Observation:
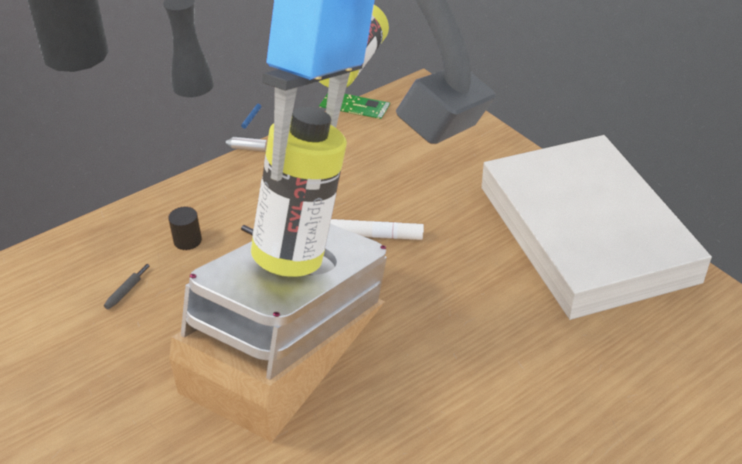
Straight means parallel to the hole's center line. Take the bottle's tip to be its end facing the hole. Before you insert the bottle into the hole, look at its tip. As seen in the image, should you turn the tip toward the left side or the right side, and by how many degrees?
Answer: The right side, 2 degrees

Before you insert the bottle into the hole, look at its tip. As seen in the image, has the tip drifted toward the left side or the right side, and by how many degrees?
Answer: The left side, 2 degrees

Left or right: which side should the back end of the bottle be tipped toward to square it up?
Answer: Left

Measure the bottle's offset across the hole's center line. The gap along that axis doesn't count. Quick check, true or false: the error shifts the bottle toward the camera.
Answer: True

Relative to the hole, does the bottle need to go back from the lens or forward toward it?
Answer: Back from the lens, 13.9 mm.

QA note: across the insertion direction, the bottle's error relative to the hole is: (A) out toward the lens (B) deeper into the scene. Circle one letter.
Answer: A

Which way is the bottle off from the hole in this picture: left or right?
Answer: left

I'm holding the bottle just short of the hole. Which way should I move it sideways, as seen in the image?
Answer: Right.

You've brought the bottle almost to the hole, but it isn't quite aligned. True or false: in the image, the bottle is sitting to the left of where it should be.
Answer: True

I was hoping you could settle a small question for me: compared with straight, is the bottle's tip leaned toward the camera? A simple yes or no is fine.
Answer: No
